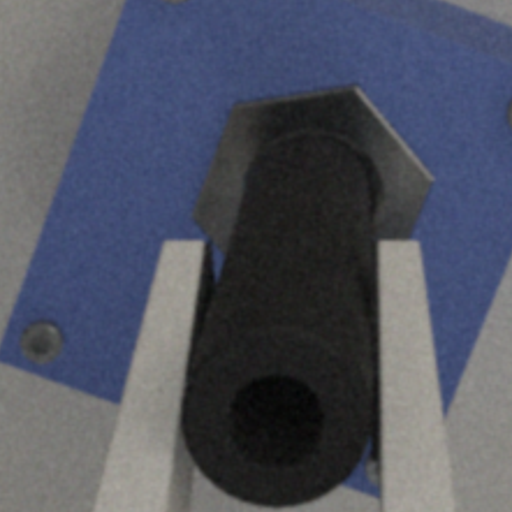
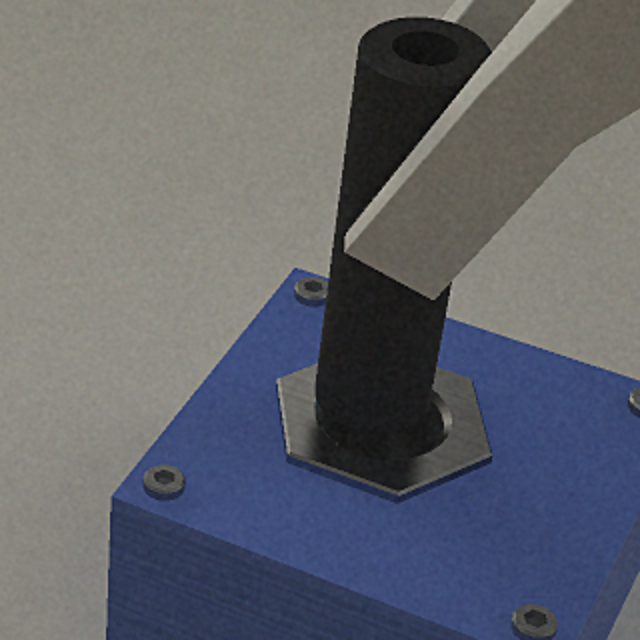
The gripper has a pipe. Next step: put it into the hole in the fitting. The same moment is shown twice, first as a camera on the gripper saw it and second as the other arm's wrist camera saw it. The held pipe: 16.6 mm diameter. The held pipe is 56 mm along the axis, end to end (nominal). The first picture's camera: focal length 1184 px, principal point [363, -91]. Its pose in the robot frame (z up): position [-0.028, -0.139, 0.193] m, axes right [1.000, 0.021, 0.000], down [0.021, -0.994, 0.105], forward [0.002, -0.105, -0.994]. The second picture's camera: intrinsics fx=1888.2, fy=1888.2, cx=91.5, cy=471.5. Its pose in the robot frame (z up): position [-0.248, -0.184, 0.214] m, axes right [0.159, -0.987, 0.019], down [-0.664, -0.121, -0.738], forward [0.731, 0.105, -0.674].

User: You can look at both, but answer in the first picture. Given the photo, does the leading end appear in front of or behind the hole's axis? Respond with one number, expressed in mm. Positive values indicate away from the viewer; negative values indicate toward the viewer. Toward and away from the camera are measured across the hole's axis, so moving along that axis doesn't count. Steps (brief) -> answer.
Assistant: The first picture: leading end at [307, 195], hole at [312, 199]
The second picture: leading end at [372, 394], hole at [382, 414]
Let g be the gap along the axis, d the offset away from the first picture's camera, and s the offset to the right in the first picture
s ≈ -0.8 mm
In the first picture it looks -0.5 mm out along the axis: 0.34 g + 0.94 d + 0.01 s = -0.5
In the second picture it looks 2.6 mm out along the axis: 0.77 g - 0.03 d + 0.64 s = 2.6
Solving: g = 4.0 mm, d = -2.0 mm
So: -2.0
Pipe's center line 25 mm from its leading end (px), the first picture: [296, 272]
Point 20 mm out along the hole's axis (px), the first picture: [305, 258]
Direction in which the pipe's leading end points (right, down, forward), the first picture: [0.00, -0.11, 0.99]
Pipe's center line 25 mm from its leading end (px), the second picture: [394, 253]
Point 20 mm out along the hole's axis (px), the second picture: [400, 304]
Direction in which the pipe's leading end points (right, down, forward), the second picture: [-0.02, 0.74, 0.67]
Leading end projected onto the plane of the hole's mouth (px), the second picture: [369, 415]
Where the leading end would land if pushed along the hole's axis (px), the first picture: [308, 185]
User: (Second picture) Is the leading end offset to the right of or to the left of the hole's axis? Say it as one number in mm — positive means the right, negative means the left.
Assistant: -2.0
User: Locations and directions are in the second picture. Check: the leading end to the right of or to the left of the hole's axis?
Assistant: Left
